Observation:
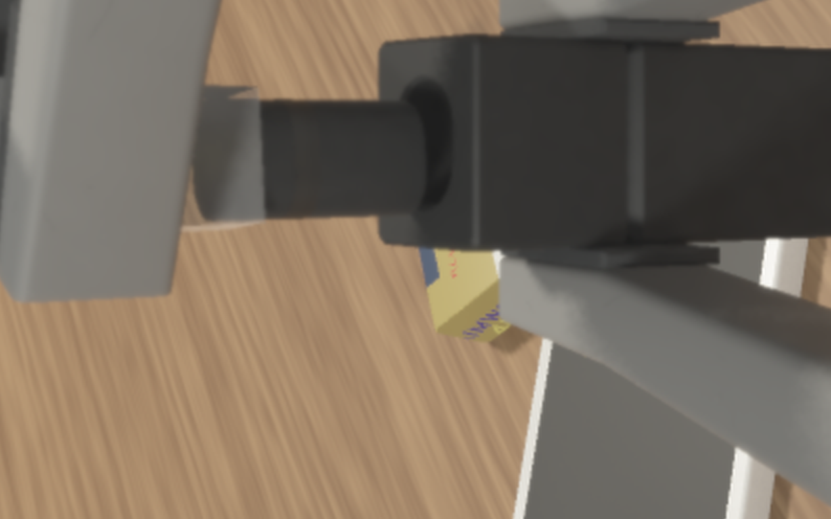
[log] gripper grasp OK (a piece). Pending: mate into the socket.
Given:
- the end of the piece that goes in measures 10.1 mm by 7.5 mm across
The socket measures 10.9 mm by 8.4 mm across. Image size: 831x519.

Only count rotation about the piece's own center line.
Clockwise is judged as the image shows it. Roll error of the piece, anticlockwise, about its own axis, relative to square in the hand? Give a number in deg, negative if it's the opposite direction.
26
